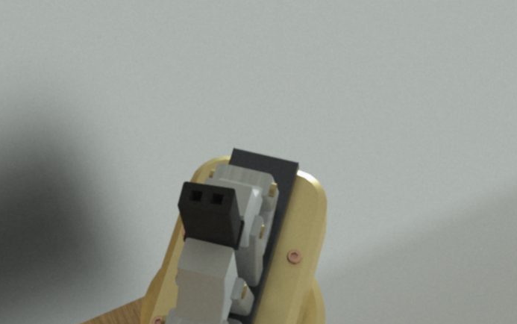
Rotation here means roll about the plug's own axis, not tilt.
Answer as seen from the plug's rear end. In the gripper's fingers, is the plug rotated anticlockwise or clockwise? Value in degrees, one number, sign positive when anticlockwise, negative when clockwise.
-4
